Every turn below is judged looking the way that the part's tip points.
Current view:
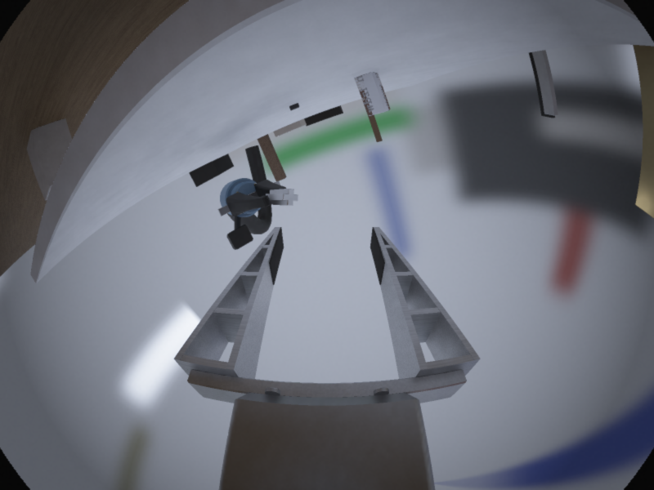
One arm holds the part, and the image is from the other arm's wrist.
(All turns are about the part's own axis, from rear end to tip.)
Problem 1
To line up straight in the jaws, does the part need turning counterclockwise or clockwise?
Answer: clockwise
